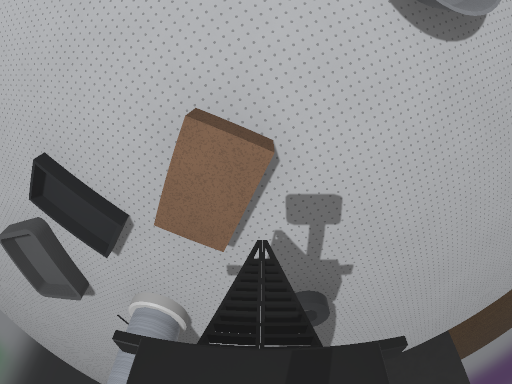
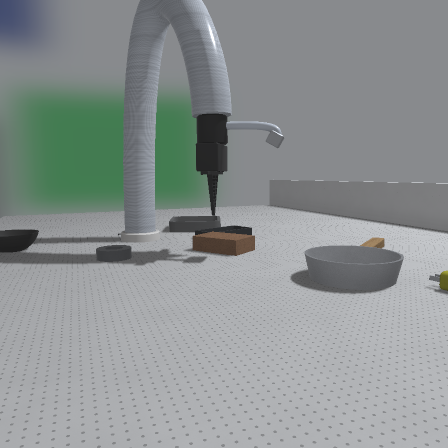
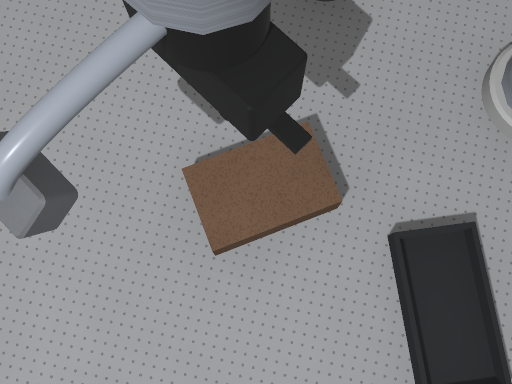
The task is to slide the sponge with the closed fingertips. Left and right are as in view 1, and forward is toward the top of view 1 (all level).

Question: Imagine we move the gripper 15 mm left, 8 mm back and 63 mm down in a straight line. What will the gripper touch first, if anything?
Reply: The sponge
